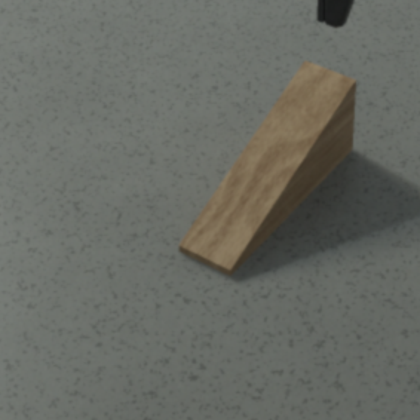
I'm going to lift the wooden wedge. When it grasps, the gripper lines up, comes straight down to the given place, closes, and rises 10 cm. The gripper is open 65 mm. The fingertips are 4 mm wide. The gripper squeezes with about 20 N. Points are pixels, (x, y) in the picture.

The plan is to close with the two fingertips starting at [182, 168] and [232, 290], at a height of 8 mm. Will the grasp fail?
Yes
